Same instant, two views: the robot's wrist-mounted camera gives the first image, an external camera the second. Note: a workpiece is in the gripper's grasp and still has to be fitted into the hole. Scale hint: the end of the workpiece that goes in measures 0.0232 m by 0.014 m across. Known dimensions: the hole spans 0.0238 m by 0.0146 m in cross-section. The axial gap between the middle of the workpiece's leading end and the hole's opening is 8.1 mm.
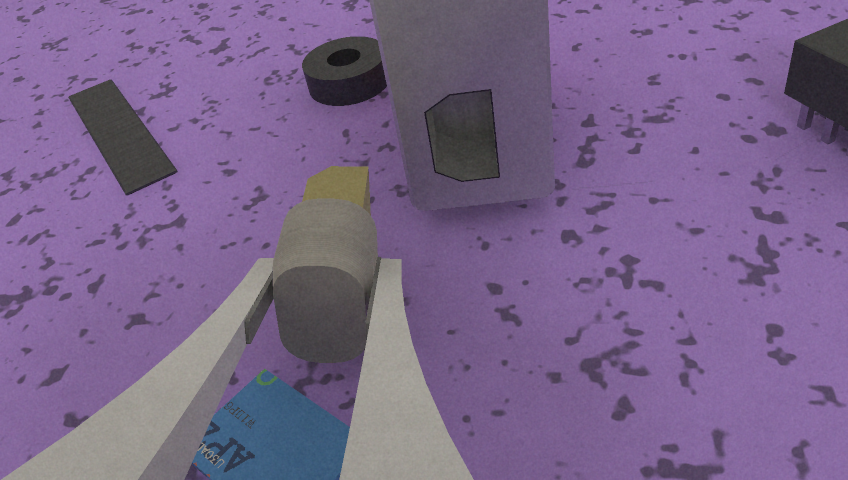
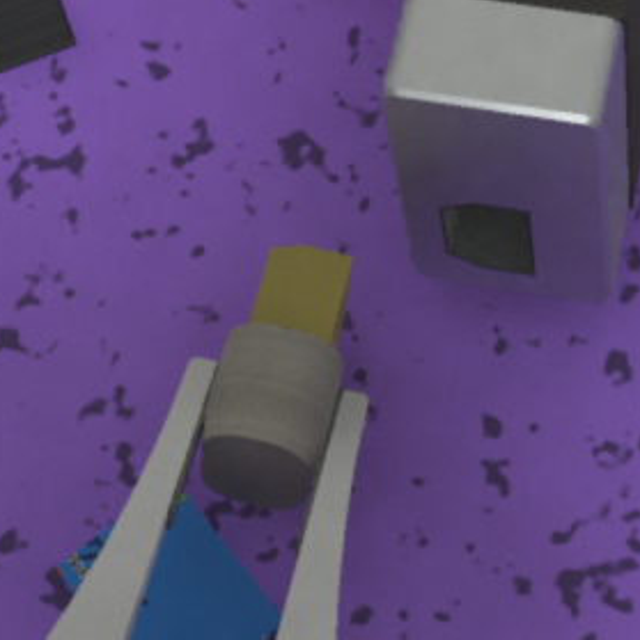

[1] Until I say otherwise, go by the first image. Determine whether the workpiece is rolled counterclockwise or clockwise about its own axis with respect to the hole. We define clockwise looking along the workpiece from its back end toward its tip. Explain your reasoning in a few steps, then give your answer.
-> Across its tip, its midline runs from (310, 206) to (370, 207)
Matched to the hole, that would run from (311, 210) to (370, 204)
So it's rolled about 9° clockwise
So: clockwise

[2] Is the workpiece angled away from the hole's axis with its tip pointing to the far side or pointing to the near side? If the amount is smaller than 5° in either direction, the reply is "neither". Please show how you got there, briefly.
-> If it were straight, the workpiece would be seen about 40° from end-on
It's seen about 37° from end-on
Its back end leans 40 - 37 = 3° to the near side, so its tip points to the far side
So: neither

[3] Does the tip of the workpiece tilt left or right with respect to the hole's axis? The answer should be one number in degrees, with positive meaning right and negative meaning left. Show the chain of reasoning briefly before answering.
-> Tip at (340, 207)
30 mm back along its center line: (325, 294)
If it were straight, that would be at (328, 301)
The difference has a component of 3.0 px left
At about 4.93 px/mm, that's 3.0 / 4.93 = 0.6 mm
Its back end leans asin(0.6 / 30) = 1° that way, so its tip points right
So: 1

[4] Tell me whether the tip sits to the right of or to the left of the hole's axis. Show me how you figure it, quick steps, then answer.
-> Tip at (340, 207), hole at (462, 139)
Gap along the axis ≈ 8.1 mm
Pushed straight in, it lands at (343, 185)
Its miss has a component of 117.0 px left
Scale that way ≈ 4.24 px/mm
Offset = 117.0 / 4.24 = 27.6 mm
So: left

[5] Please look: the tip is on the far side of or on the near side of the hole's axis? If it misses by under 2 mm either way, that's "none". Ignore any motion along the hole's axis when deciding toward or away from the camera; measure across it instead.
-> far side

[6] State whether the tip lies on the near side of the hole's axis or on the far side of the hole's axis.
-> far side
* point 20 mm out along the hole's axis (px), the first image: (466, 194)
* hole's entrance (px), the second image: (487, 237)
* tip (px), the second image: (309, 277)
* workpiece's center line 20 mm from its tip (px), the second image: (279, 382)
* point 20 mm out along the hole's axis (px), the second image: (463, 346)
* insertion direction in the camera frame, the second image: [0.18, -0.81, 0.56]
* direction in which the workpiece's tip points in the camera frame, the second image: [0.19, -0.77, 0.61]
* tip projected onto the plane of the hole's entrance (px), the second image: (320, 235)

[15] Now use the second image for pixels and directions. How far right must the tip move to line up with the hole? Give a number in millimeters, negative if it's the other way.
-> 27.8
